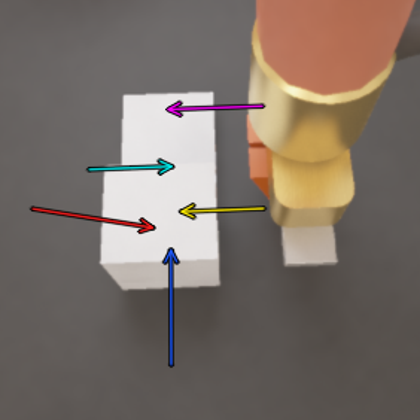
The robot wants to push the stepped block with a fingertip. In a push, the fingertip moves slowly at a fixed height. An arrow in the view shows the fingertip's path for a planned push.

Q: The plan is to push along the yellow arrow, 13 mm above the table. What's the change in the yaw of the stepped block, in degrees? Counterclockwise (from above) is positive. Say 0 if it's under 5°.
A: 0
